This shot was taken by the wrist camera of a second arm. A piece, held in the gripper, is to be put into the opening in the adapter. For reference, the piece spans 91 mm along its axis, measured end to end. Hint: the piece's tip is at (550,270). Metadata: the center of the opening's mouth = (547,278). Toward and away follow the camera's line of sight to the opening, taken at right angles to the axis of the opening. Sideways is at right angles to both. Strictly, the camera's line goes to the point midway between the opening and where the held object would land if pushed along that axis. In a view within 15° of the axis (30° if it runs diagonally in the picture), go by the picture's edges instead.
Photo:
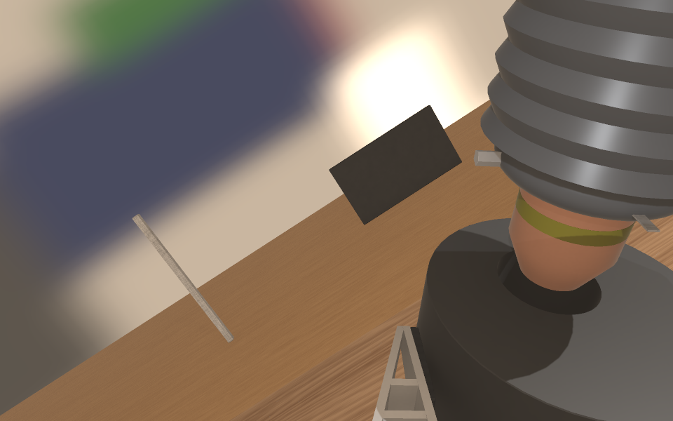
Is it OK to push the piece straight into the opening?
Yes. It's lined up and straight, so guide it straight in.
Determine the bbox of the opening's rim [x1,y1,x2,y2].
[497, 248, 601, 314]
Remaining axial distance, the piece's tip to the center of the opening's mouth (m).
0.003 m
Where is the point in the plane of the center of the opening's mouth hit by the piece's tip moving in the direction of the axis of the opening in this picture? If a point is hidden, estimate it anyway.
(547,278)
